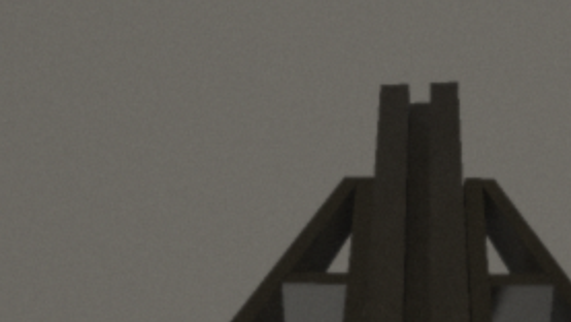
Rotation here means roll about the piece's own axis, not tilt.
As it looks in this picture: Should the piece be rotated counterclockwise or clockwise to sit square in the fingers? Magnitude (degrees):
Clockwise, 4°

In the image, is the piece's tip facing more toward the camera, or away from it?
Away

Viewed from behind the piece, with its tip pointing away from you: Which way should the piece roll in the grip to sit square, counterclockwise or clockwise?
Clockwise
